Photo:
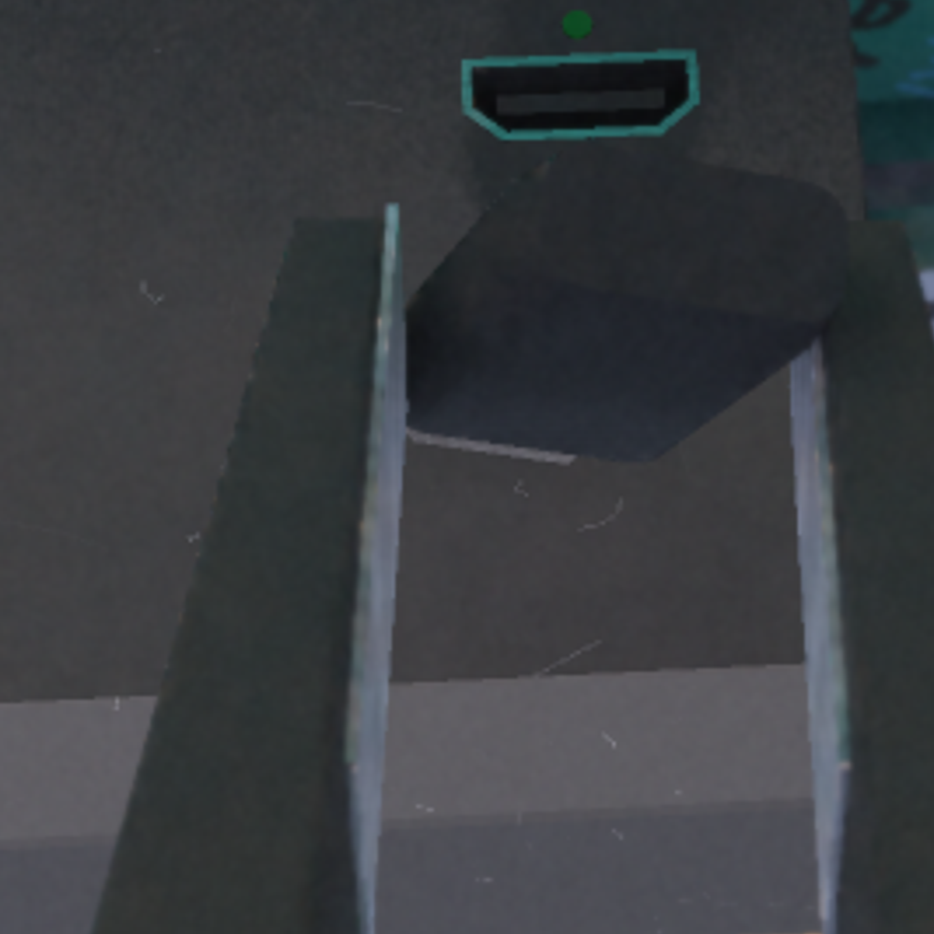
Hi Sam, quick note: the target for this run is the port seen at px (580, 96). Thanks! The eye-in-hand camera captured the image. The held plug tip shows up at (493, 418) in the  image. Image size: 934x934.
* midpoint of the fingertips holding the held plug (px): (599, 297)
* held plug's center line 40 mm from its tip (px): (695, 235)
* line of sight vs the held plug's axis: 20 deg
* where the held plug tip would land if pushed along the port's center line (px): (495, 447)
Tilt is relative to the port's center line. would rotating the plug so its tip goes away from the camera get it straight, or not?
no
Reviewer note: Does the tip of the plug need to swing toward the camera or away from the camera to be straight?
The tip needs to swing 9° toward the camera.
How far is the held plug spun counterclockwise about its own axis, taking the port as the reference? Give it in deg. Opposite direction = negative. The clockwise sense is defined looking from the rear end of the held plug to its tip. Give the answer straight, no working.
-6
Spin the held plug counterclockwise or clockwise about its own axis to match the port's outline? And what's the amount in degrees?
counterclockwise, 6 deg
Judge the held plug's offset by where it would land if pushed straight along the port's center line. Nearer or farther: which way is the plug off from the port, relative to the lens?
Nearer
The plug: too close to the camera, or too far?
Too close
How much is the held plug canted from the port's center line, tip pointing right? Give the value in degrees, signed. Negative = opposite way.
-16
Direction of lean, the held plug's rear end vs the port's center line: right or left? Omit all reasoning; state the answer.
right
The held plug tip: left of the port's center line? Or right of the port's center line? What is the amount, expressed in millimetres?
left, 7 mm
